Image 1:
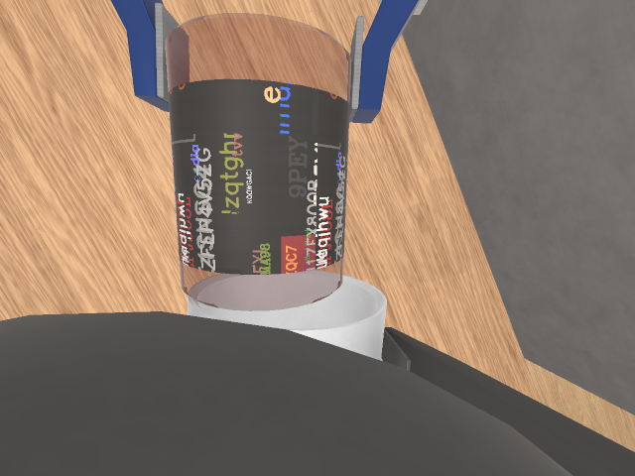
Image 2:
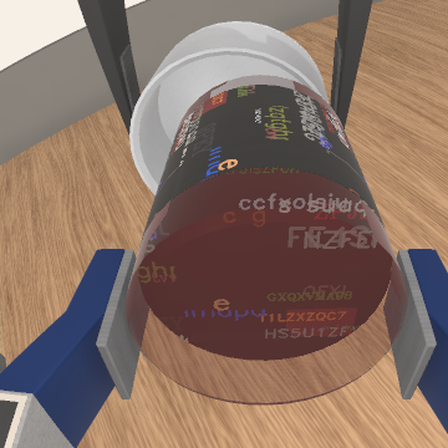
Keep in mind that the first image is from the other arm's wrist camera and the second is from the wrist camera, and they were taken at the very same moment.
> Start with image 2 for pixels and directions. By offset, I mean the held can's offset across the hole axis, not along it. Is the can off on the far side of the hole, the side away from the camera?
Yes

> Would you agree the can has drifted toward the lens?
No

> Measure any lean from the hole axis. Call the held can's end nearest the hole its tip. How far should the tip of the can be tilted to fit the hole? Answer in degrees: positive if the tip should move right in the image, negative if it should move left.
+2°

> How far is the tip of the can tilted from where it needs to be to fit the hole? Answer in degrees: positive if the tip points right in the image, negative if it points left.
-2°

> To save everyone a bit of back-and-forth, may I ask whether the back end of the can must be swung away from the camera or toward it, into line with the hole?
Away

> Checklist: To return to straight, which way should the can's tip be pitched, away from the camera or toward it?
The tip should be pitched 3° toward the camera.

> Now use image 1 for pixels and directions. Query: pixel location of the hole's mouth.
(290,289)

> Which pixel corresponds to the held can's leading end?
(265,281)

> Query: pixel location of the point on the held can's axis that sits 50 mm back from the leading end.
(264,157)

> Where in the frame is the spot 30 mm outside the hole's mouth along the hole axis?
(295,217)

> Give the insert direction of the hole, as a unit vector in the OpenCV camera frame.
[-0.07, 0.99, 0.14]

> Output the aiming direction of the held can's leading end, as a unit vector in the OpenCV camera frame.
[-0.03, 0.98, 0.19]

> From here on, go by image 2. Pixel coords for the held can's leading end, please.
(260,156)

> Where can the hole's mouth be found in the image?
(231,147)

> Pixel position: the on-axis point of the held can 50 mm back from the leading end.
(263,236)

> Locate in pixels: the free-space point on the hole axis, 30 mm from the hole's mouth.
(224,192)

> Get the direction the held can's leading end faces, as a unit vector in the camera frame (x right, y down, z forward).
[-0.03, -0.66, 0.75]

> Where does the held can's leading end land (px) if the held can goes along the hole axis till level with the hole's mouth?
(260,153)

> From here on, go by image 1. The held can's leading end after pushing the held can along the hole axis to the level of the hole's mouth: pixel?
(265,286)

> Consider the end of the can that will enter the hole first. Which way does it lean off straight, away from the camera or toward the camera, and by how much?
Away from the camera, 3°

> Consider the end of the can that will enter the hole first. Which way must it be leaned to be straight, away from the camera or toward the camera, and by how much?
Toward the camera, 3°

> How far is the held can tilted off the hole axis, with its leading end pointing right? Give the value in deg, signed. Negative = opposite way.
+3

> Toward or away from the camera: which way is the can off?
Away from the camera
